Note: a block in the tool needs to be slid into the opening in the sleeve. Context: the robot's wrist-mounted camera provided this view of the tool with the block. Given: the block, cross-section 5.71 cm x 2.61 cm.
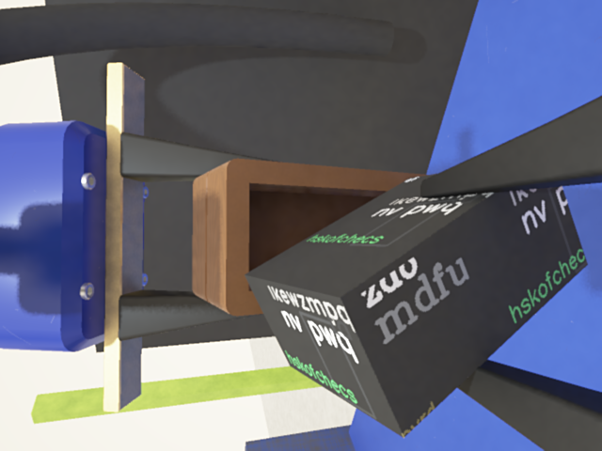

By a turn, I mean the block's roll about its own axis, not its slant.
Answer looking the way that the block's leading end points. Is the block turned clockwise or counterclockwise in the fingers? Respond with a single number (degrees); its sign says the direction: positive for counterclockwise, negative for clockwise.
+27

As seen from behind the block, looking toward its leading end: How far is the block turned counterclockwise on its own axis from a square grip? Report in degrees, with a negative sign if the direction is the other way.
+27

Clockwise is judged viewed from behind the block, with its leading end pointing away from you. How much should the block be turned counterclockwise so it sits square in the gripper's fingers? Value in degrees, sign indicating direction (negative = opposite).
-27
